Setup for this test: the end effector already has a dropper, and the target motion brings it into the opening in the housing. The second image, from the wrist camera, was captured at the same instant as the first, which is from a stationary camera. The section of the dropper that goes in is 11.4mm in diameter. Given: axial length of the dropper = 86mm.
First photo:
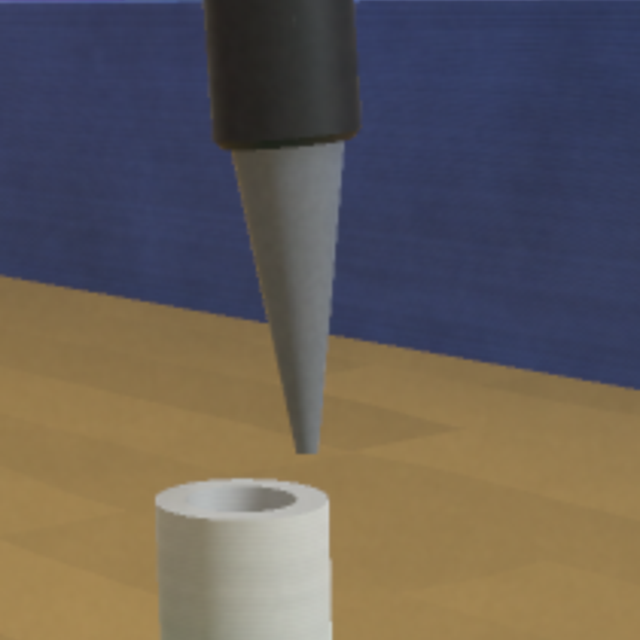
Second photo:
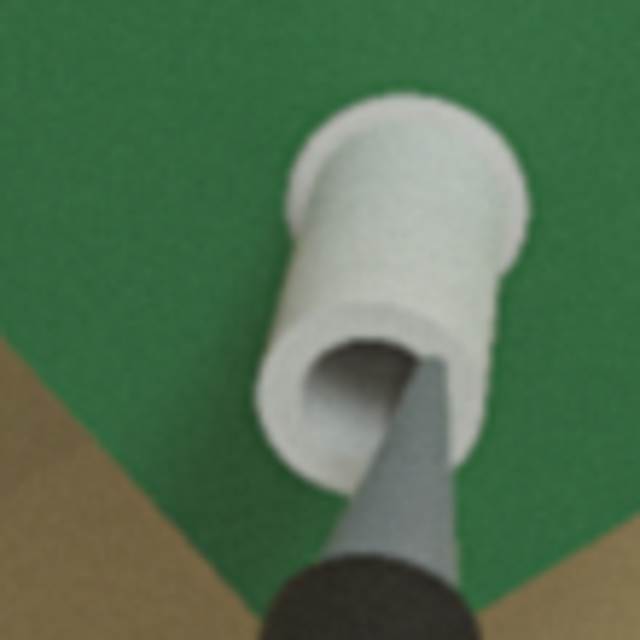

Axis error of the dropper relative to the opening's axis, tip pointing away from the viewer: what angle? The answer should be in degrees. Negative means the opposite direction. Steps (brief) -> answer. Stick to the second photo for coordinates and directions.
If it were straight, the dropper would be seen about 30° from end-on
It's seen about 33° from end-on
Its rear end leans 33 - 30 = 3° away from the viewer, so its tip points toward the viewer
=> -3

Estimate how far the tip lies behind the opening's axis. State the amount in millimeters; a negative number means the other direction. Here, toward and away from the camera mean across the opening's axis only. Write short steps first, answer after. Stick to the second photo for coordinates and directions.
The second photo: tip at (434, 367), opening at (371, 400)
The first photo: tip at (307, 452), opening at (240, 499)
Let g be the gap along the axis, d the offset away from the second photo's camera, and s the offset to the right in the second photo
s ≈ 4.5 mm
In the second photo it looks -3.3 mm out along the axis: 0.52 g + 0.85 d - 0.02 s = -3.3
In the first photo it looks 4.9 mm out along the axis: 0.97 g + 0.04 d - 0.25 s = 4.9
Solving: g = 6.5 mm, d = -7.8 mm
=> -7.8

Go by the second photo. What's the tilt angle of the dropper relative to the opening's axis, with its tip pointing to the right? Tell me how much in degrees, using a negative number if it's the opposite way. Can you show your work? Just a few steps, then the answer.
Tip at (434, 367)
30 mm back along its center line: (381, 605)
If it were straight, that would be at (400, 593)
The difference has a component of 16.8 px to the left
At about 14.79 px/mm, that's 16.8 / 14.79 = 1.1 mm
Its rear end leans asin(1.1 / 30) = 2° that way, so its tip points to the right
=> 2

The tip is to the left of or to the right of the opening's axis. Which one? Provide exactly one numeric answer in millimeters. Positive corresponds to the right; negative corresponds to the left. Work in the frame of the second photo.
4.5

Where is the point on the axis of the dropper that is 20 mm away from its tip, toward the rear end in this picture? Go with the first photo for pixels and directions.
(295, 268)

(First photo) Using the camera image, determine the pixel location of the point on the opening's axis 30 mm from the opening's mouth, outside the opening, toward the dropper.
(232, 231)

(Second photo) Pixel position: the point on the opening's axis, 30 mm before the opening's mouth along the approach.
(329, 620)

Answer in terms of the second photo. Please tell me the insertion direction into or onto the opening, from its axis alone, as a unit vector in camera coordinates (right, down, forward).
[0.00, -0.35, 0.94]

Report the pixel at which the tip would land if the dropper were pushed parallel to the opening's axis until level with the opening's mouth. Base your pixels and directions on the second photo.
(440, 325)

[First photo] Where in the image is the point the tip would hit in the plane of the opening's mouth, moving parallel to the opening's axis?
(308, 512)

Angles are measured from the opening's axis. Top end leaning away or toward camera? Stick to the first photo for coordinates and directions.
away

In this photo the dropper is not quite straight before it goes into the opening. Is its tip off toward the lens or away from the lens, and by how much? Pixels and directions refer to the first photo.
Toward the lens, 3°

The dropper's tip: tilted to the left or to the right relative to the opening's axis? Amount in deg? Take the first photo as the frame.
2 degrees right

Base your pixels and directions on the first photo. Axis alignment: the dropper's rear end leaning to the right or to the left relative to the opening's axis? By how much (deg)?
2 degrees left
